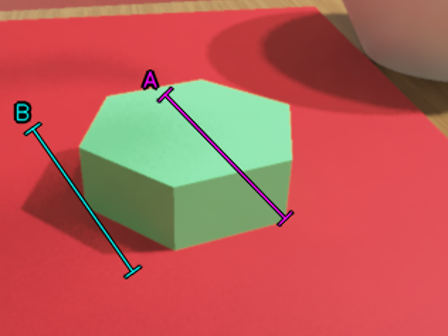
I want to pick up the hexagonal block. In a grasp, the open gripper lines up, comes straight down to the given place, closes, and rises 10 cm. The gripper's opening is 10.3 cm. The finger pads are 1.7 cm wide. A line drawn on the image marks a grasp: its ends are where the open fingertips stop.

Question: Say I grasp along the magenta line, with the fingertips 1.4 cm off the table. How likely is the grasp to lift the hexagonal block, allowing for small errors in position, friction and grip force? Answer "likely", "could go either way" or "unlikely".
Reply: likely
